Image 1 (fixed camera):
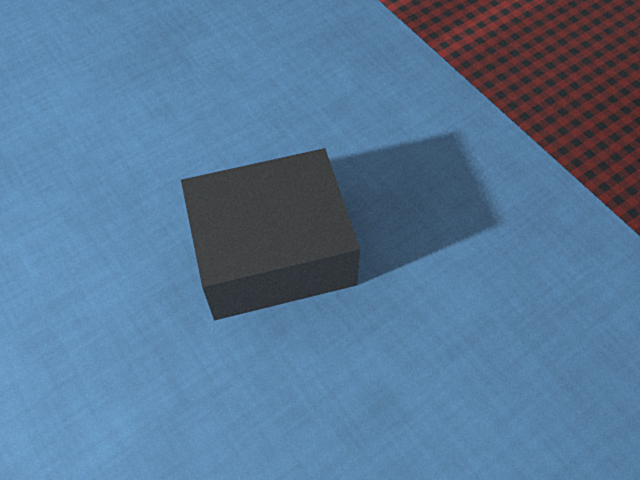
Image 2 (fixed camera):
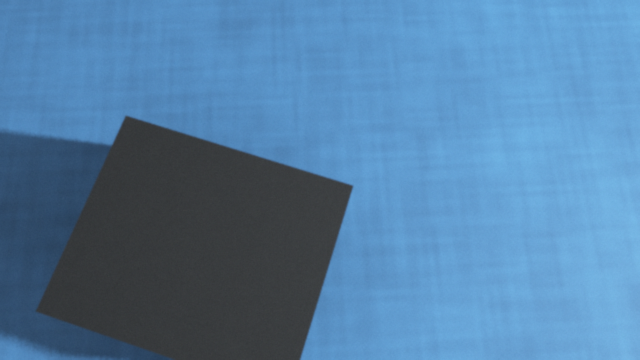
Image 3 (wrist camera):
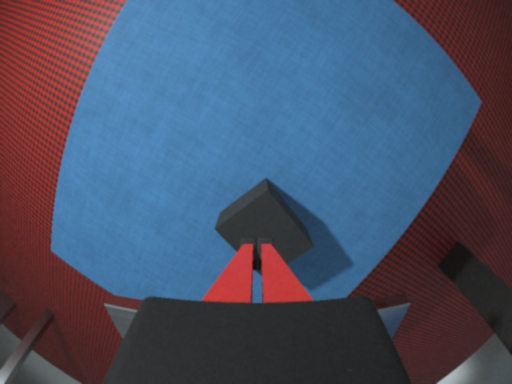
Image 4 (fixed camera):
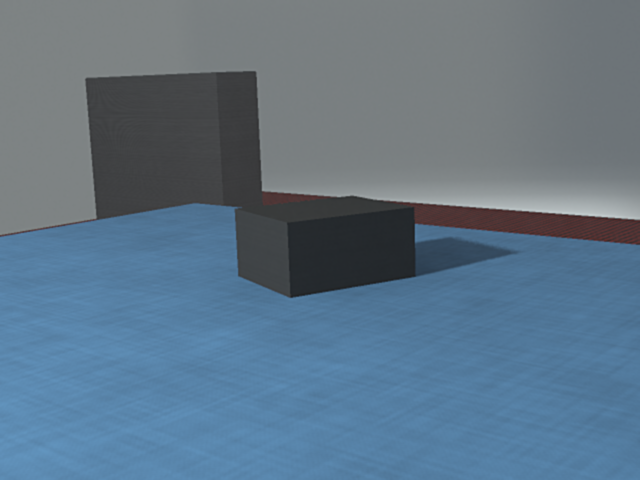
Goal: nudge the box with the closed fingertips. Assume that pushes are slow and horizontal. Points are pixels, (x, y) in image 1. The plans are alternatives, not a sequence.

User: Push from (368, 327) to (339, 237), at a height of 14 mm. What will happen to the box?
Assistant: It slides, and turns counterclockwise by about 30° (seen from above).

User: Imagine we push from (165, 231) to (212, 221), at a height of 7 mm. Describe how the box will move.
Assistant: It slides, and turns clockwise by about 15° (seen from above).

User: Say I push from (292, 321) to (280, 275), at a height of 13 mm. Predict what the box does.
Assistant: It slides along with almost no turn.

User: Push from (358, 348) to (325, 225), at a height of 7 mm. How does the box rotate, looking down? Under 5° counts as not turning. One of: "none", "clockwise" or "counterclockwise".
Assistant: counterclockwise

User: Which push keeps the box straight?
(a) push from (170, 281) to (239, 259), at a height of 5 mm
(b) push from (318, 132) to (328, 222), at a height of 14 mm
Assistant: (a)

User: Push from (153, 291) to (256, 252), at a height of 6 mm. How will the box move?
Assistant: It slides along with almost no turn.

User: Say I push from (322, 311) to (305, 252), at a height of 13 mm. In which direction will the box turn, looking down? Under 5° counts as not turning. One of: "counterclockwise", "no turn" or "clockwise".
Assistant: counterclockwise

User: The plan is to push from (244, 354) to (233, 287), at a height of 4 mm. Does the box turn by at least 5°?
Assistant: Yes

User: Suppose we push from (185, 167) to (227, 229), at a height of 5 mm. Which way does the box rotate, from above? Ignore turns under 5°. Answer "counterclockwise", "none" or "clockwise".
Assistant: counterclockwise

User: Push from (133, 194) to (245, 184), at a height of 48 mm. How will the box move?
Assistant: It slides, and turns clockwise by about 25° (seen from above).

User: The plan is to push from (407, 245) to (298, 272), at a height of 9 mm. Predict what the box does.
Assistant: It slides, and turns clockwise by about 30° (seen from above).
